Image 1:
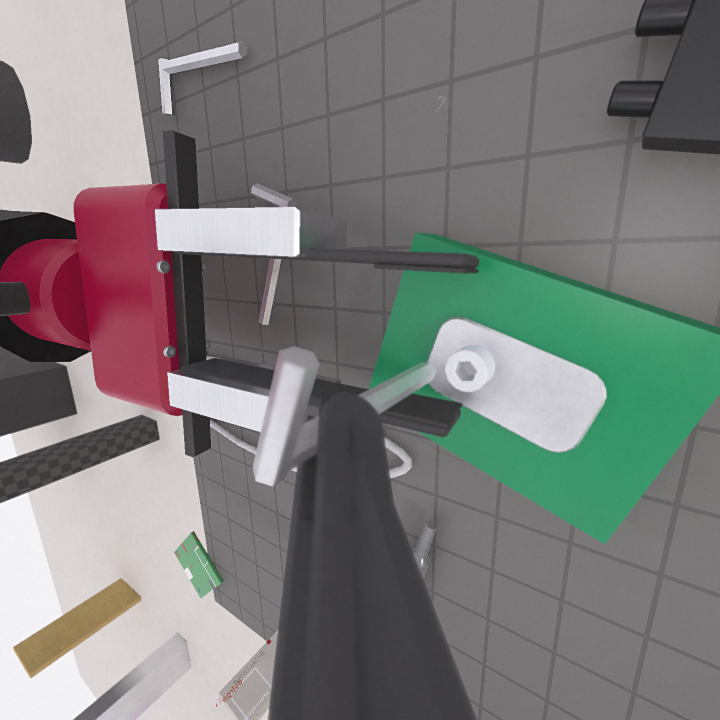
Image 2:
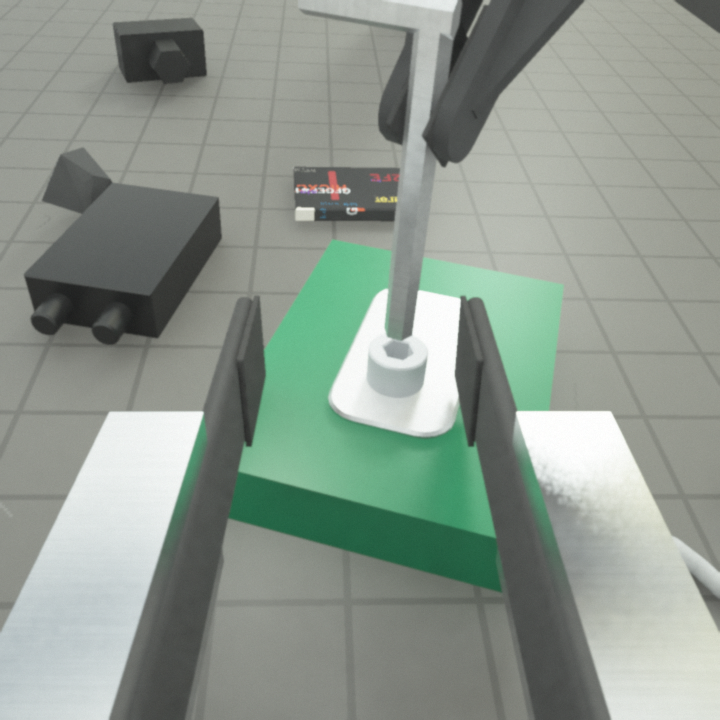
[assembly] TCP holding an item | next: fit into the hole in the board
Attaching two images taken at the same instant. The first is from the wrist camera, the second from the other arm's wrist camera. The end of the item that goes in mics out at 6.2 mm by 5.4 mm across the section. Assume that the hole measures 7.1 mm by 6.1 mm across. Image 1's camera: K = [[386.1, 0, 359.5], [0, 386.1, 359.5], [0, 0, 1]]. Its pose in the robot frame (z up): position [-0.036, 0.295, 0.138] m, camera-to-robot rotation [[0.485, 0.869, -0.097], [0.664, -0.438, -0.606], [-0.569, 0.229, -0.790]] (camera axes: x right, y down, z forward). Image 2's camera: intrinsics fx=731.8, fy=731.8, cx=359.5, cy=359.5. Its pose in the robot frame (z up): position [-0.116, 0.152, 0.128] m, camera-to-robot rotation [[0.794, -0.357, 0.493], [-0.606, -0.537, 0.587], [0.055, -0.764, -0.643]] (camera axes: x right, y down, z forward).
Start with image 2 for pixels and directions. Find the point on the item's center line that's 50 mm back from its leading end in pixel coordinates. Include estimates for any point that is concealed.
(427, 86)
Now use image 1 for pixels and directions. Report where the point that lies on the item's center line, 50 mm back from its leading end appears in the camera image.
(314, 436)
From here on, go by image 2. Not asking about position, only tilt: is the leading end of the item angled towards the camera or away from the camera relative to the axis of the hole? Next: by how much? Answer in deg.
away, 1°
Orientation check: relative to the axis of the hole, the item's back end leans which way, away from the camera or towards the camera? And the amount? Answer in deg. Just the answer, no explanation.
towards, 1°
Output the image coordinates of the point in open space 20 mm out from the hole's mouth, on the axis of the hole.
(407, 273)
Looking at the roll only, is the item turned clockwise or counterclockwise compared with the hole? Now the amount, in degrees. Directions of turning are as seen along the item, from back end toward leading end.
clockwise, 4°
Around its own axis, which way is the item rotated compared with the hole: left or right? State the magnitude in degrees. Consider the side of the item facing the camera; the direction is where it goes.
left, 4°
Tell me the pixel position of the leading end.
(397, 333)
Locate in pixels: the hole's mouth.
(398, 349)
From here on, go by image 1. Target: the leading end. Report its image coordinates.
(427, 371)
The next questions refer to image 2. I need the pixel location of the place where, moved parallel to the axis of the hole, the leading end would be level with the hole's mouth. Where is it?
(393, 372)
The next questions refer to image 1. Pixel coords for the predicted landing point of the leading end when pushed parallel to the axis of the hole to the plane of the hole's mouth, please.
(441, 362)
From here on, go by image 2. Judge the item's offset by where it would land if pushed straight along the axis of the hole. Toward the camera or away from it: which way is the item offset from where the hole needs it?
Toward
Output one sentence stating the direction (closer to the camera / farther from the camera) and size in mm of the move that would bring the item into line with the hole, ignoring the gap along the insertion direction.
Move it 7.9 mm farther from the camera.
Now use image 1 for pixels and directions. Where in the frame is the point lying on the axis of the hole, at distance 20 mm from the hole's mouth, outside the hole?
(438, 390)
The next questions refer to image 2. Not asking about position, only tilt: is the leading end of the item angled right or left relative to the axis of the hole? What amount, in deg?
0°
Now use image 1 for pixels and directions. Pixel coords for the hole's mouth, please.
(464, 371)
